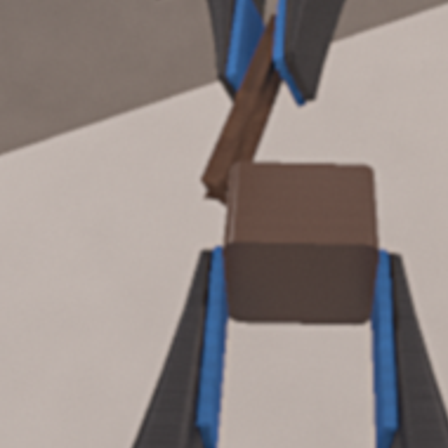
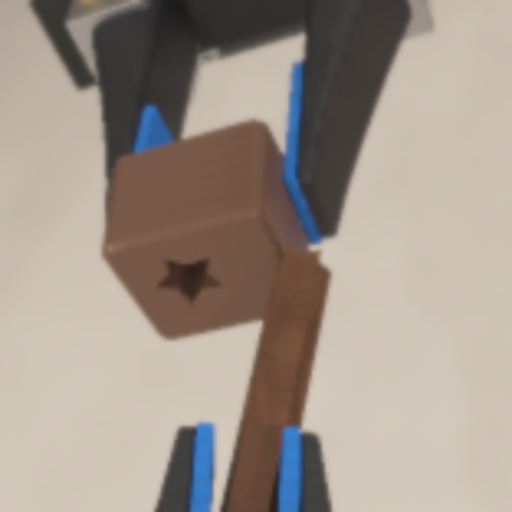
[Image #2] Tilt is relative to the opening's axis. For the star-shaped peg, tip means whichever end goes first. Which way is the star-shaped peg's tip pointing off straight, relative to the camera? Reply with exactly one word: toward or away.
toward

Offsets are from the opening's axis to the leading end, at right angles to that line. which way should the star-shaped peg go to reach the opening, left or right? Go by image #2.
left

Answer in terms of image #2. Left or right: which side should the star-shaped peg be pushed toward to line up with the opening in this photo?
left

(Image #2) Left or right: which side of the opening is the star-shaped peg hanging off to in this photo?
right

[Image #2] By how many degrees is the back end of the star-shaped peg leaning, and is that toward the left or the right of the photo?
9°, toward the left.

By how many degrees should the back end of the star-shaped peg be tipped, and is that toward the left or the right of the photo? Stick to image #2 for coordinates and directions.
9°, toward the right.

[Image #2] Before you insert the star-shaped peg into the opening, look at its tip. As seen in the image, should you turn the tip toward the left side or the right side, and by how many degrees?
The left side, 9 degrees

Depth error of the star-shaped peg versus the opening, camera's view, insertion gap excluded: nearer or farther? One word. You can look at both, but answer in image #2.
nearer
